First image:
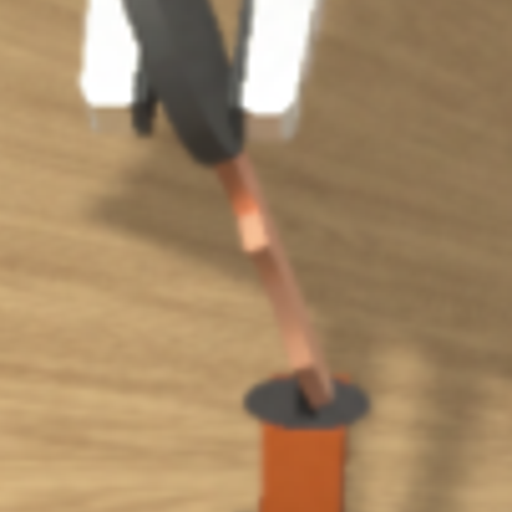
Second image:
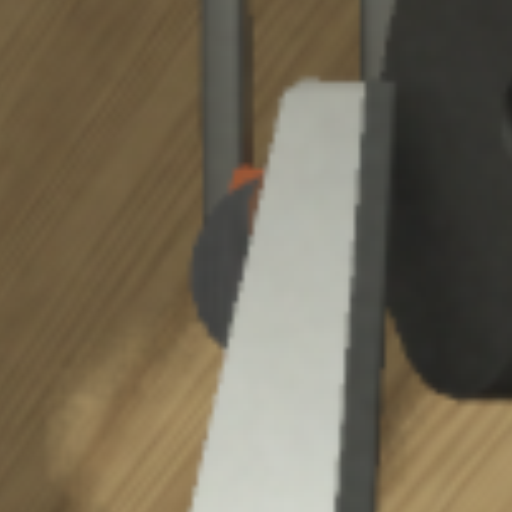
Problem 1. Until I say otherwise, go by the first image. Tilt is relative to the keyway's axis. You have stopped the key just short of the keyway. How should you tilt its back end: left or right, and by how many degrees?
Right, 21°
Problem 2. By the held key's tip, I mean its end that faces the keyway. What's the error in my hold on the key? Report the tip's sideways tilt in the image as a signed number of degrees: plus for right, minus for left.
21°
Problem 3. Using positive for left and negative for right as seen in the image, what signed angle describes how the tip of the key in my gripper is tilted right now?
-21°
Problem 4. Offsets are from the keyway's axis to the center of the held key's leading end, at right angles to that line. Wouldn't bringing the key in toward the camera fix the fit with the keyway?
No
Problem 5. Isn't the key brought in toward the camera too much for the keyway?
Yes
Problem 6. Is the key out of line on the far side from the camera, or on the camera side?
On the camera side, 3.5 mm.
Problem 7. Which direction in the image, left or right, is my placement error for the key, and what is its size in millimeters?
Right, 1.6 mm
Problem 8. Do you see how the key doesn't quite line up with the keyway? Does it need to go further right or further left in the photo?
It needs to go further left.
